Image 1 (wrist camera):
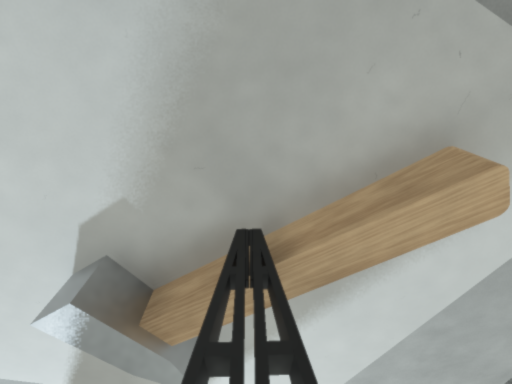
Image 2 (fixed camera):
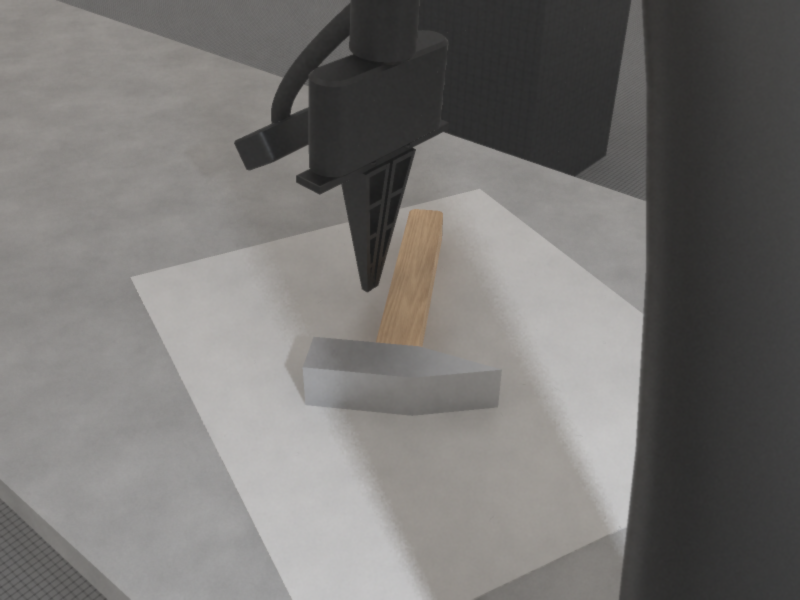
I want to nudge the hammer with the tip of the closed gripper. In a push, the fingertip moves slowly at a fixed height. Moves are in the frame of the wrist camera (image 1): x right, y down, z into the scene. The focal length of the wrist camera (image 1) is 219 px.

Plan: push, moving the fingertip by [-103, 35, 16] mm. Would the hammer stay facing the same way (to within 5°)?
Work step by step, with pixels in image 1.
The push goes from [248, 233] to [69, 288].
In image 1, it goes mostly left.
The center of mass is at [150, 322].
The push's line passes above the center of mass.
Pushing left, above the center of mass, turns it counterclockwise.
Answer: No.

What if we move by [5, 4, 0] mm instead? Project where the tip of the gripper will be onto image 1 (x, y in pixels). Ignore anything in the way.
[259, 241]

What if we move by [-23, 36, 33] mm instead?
[214, 278]

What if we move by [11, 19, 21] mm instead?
[268, 258]
